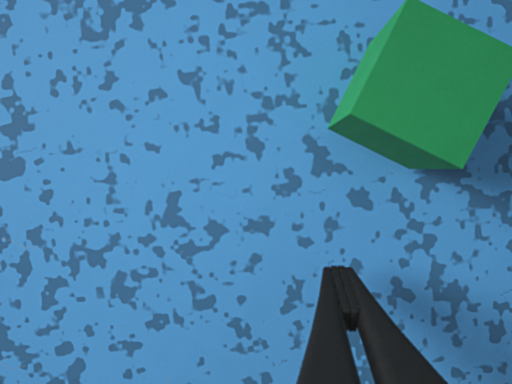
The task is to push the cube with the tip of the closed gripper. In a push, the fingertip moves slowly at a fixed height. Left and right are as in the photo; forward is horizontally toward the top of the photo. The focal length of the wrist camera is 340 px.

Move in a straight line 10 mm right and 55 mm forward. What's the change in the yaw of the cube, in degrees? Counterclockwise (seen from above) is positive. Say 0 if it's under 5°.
-23
